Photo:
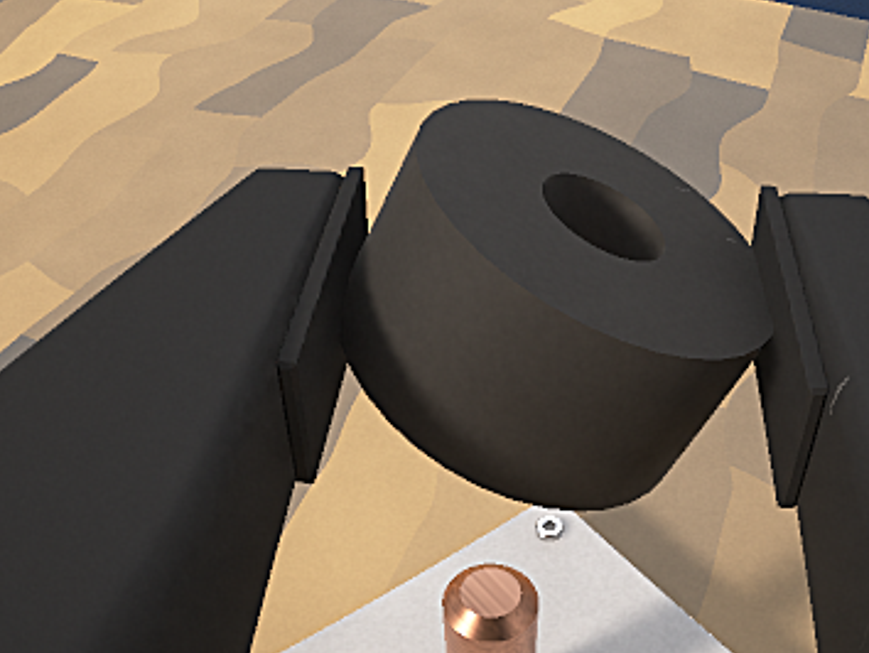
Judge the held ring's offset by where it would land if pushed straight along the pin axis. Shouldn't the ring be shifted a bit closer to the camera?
Yes
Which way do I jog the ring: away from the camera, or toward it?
toward
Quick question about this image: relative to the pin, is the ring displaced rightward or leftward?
It's displaced rightward.
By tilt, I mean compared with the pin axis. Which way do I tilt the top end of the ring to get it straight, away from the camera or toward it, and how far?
Toward the camera, 5 degrees
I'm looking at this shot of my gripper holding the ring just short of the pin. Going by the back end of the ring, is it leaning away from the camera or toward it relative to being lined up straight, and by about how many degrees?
Away from the camera, 5°
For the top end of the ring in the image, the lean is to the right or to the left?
right
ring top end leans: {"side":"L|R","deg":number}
{"side":"R","deg":25}
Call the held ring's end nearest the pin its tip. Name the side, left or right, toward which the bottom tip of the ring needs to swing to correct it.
right
